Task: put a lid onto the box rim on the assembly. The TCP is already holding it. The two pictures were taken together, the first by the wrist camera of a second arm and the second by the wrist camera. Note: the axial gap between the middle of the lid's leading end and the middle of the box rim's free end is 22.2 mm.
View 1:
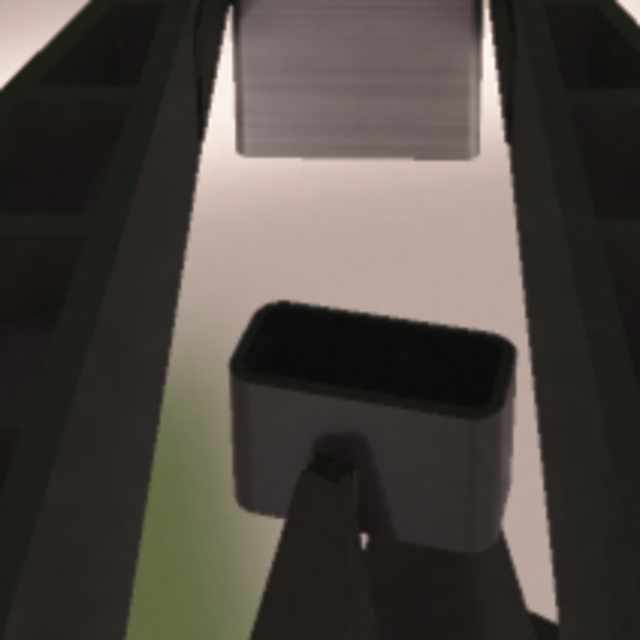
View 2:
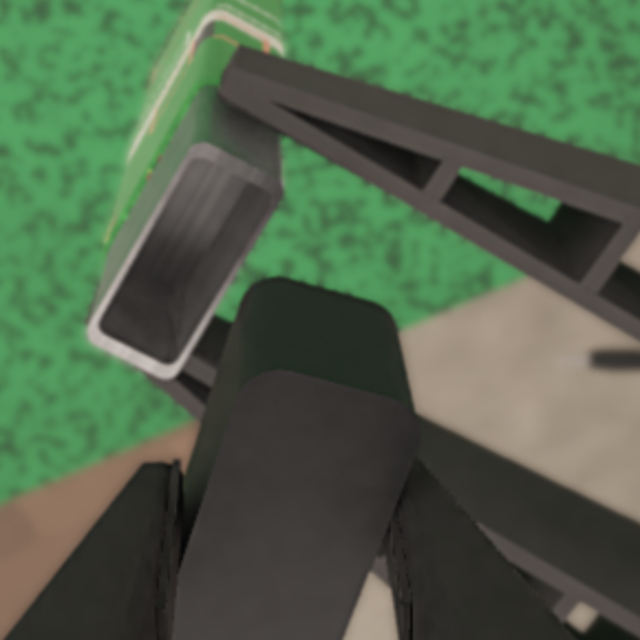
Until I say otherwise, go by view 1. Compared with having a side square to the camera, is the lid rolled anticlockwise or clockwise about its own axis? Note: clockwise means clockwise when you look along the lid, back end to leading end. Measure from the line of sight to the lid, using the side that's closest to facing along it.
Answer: Anticlockwise
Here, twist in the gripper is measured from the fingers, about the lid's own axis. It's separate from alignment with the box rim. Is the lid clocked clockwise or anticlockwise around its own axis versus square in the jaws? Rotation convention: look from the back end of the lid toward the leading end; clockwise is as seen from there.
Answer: Clockwise
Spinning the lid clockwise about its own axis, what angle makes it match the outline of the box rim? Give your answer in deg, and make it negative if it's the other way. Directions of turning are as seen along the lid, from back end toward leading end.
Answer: 13
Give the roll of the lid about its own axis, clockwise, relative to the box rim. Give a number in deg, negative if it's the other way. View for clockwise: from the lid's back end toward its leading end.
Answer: -13
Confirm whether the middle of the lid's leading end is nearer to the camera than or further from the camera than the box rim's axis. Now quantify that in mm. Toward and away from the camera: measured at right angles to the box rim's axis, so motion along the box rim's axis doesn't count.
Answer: Nearer, 14 mm
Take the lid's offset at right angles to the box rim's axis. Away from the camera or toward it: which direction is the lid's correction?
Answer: Away from the camera.
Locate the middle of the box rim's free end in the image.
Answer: (358, 132)
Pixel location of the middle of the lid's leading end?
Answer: (373, 355)
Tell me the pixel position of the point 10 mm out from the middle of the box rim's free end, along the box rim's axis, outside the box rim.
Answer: (358, 203)
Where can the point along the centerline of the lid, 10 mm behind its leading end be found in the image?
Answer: (373, 422)
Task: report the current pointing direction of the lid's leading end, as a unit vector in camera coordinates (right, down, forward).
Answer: [0.00, -0.90, -0.43]
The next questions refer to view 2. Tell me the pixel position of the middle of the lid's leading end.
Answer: (281, 428)
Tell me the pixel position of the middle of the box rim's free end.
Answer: (183, 264)
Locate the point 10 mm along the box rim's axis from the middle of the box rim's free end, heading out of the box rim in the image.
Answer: (178, 300)
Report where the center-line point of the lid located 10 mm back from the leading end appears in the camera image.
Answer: (282, 481)
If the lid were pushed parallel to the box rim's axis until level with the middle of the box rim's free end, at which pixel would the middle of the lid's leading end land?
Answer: (278, 332)
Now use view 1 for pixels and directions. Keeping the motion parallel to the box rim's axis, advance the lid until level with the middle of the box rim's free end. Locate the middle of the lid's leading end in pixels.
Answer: (374, 195)
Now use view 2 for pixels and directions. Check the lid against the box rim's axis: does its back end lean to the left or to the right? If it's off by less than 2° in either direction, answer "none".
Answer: none
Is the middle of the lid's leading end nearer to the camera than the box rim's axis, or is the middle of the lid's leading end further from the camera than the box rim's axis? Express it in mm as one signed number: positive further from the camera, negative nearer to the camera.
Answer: 8
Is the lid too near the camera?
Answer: No
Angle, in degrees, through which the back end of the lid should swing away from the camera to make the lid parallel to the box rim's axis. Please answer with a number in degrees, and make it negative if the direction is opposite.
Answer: 0
